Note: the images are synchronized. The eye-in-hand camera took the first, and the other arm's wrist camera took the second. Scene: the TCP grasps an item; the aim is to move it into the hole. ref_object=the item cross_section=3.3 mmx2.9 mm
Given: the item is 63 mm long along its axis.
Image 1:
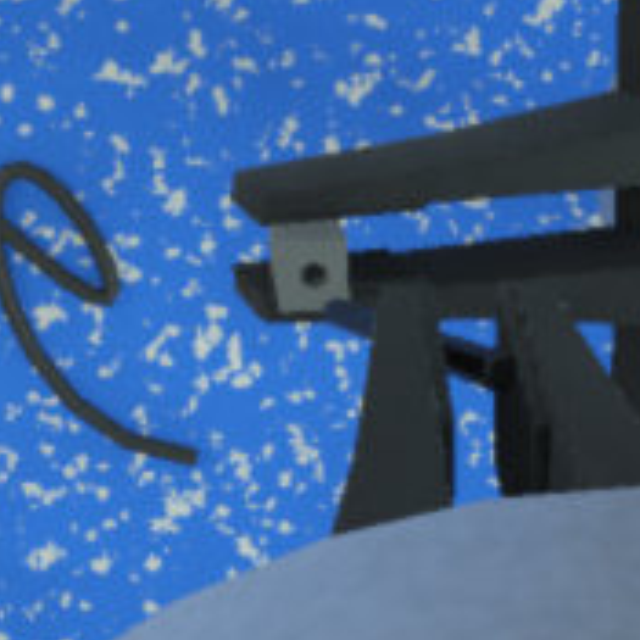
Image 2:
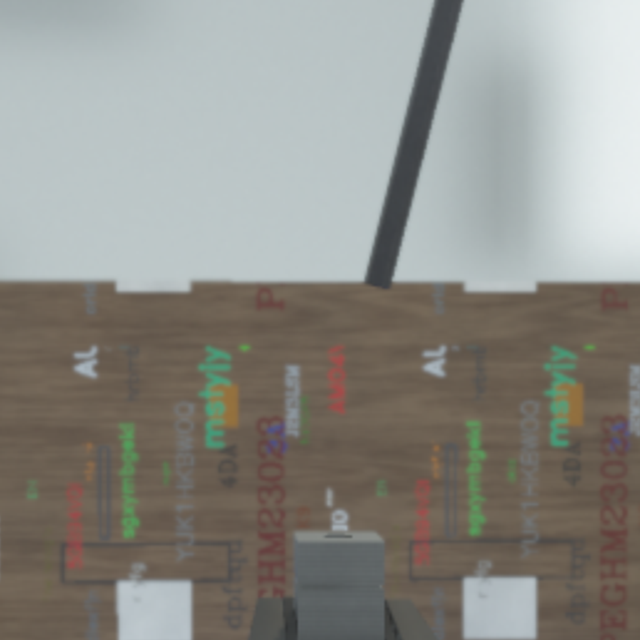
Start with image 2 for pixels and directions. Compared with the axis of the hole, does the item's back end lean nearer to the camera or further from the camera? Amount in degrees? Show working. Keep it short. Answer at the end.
If it were straight, the item would be seen about 97° from end-on
It's seen about 92° from end-on
Its back end leans 97 - 92 = 5° nearer to the camera, so its tip points further from the camera
Answer: 5° nearer

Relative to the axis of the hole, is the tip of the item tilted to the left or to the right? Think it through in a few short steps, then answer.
Tip at (376, 286)
30 mm back along its center line: (443, 23)
If it were straight, that would be at (377, 26)
The difference has a component of 64.5 px to the right
At about 8.9 px/mm, that's 64.5 / 8.9 = 7.2 mm
Its back end leans asin(7.2 / 30) = 14° that way, so its tip points to the left
Answer: left

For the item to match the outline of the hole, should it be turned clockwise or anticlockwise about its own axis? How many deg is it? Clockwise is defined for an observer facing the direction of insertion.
Can't tell exactly from this view: somewhere between 2° clockwise and 34° anticlockwise. A closer look or another angle would help.

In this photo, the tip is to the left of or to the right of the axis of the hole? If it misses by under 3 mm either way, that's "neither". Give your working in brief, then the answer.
Tip at (376, 286), hole at (337, 536)
Gap along the axis ≈ 29.5 mm
Pushed straight in, it lands at (375, 536)
Its miss has a component of 38.1 px to the right
Scale that way ≈ 8.49 px/mm
Offset = 38.1 / 8.49 = 4.5 mm
Answer: right
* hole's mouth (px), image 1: (314, 275)
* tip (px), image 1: (334, 311)
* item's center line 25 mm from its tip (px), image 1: (385, 330)
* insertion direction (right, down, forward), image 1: [-0.08, -0.18, 0.98]
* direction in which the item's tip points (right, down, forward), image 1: [-0.18, 0.06, 0.98]
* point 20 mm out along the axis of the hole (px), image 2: (337, 367)
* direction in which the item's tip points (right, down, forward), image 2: [-0.22, 0.96, 0.16]
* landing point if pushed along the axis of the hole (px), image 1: (312, 244)
